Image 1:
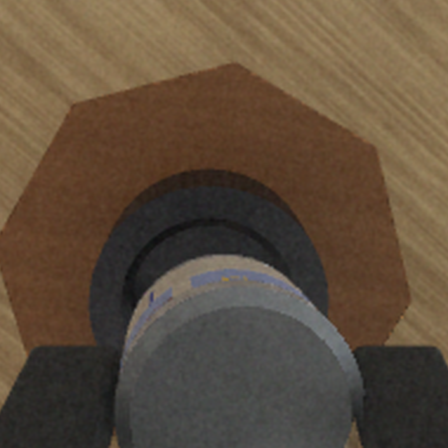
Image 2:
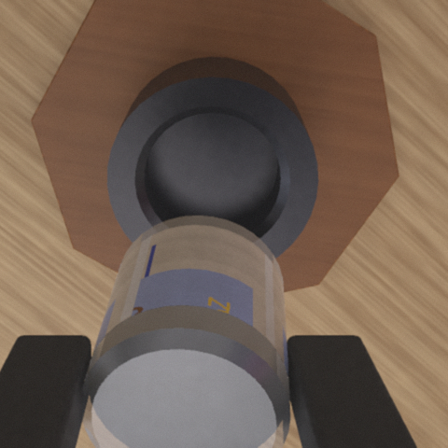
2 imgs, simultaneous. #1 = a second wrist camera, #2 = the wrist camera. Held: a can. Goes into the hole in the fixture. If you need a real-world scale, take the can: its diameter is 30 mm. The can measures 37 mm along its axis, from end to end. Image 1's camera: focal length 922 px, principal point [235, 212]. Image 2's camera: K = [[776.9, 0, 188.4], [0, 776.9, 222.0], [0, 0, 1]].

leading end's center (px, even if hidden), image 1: [222, 347]
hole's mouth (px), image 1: [209, 304]
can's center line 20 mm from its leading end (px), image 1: [231, 379]
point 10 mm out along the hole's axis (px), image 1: [209, 319]
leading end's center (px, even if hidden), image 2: [200, 283]
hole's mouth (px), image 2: [212, 182]
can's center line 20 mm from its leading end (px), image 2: [192, 350]
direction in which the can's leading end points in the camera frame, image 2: [0.08, -0.46, 0.89]
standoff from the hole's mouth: 43 mm
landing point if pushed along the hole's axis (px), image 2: [205, 203]
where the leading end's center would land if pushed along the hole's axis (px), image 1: [216, 280]

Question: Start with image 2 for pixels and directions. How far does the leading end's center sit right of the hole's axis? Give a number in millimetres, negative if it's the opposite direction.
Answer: -1

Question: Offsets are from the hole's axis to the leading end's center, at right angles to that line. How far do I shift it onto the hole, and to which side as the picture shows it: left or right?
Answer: 1 mm to the right

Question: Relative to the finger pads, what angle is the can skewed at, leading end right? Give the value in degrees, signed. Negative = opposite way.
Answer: 4.5

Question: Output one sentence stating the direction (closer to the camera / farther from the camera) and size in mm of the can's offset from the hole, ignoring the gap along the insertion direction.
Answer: The can is 5 mm farther from the camera.

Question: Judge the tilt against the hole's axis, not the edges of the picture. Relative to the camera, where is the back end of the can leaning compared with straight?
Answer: Away from the camera

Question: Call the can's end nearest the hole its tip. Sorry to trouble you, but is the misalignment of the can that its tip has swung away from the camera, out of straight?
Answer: No

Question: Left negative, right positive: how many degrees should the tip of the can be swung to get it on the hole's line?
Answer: -2.1°

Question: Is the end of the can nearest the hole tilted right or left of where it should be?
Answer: right
